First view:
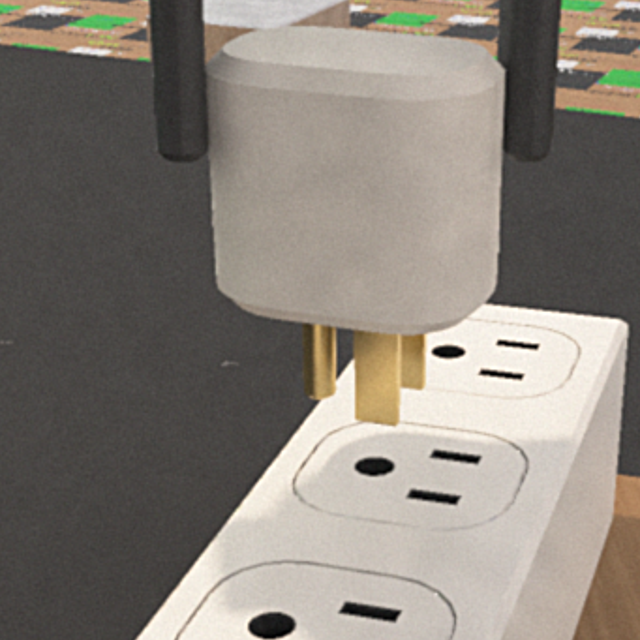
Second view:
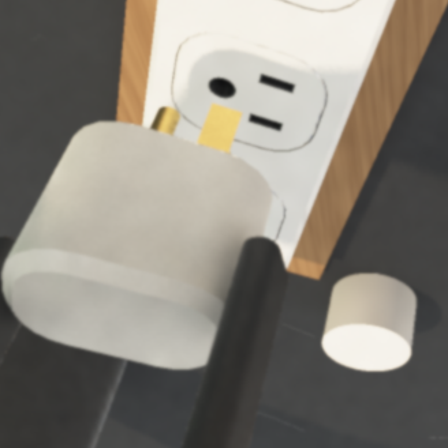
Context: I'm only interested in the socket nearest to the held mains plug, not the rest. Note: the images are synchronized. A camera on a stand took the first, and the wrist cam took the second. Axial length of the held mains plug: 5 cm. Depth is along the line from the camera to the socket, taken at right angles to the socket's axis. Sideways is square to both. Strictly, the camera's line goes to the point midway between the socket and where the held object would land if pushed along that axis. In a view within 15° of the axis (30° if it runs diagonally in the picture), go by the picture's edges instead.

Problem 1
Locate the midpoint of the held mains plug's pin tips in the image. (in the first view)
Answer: [357, 399]
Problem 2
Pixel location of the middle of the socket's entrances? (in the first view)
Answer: [411, 471]
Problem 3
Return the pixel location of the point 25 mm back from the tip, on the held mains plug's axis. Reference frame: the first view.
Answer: [356, 235]
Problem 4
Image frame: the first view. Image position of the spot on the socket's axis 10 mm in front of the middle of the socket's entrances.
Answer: [411, 412]
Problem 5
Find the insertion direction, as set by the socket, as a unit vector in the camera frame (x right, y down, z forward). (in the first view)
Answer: [-0.01, 0.86, 0.51]
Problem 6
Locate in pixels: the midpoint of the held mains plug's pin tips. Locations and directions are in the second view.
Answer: [197, 121]
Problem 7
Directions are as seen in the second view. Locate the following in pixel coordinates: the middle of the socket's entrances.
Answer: [248, 96]
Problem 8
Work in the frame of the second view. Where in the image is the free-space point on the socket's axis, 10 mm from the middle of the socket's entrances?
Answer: [237, 127]
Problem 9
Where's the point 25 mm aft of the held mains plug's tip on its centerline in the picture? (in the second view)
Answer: [162, 211]
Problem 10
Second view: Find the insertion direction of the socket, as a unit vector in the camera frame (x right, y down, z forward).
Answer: [0.08, -0.75, 0.66]
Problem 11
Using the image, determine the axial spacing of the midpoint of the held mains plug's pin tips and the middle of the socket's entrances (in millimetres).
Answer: 11.2
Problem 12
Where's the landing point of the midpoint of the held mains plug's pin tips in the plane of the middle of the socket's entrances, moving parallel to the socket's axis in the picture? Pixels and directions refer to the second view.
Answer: [211, 87]
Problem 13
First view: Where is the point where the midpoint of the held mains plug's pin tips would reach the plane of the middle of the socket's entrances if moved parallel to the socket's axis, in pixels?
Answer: [359, 466]
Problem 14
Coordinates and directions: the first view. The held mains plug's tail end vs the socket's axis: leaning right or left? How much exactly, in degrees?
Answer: 1° right
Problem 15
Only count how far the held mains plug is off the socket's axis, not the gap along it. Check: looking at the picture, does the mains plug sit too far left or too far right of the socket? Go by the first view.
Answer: Too far left
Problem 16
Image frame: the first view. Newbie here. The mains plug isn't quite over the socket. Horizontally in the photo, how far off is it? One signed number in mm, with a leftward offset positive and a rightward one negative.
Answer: +7.9 mm
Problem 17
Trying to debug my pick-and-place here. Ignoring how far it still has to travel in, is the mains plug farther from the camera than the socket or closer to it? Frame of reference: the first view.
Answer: Farther
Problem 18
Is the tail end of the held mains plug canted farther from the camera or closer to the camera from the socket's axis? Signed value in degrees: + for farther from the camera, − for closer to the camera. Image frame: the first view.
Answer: 1
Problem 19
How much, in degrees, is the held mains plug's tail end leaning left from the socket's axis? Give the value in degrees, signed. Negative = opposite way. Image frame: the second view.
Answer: 0
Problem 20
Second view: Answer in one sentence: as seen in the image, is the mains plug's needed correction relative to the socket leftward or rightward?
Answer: Its needed correction is rightward.
